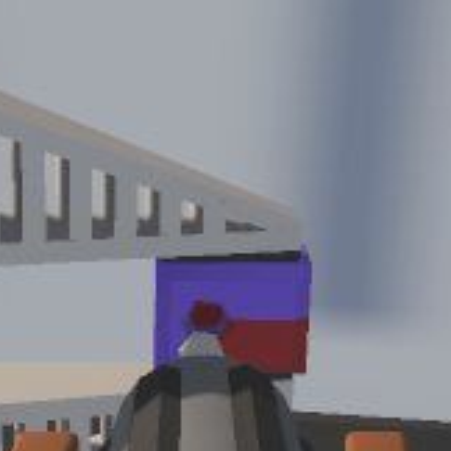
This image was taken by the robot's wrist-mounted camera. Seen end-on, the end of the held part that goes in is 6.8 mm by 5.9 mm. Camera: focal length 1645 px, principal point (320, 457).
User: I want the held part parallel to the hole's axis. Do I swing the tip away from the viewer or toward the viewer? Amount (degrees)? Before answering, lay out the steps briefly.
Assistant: If it were straight, the held part would be seen about 20° from end-on
It's seen about 12° from end-on
Its back end leans 20 - 12 = 8° toward the viewer, so its tip points away from the viewer
So: 8° toward
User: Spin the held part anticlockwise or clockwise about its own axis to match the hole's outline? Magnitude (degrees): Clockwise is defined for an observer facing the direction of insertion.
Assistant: 5° anticlockwise
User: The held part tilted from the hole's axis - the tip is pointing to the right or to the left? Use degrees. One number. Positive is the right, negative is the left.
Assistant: 1
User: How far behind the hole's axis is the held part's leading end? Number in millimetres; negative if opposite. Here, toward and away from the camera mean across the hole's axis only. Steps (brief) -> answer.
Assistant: Tip at (201, 350), hole at (207, 324)
Gap along the axis ≈ 8.1 mm
Pushed straight in, it lands at (200, 334)
Its miss has a component of 8.8 px away from the viewer
Scale that way ≈ 5.93 px/mm
Offset = 8.8 / 5.93 = 1.5 mm
So: 1.5
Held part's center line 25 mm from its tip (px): (203, 387)
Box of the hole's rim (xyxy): [186, 305, 229, 343]
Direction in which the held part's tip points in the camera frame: [-0.08, -0.27, 0.96]
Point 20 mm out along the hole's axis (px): (212, 367)
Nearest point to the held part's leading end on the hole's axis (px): (209, 341)
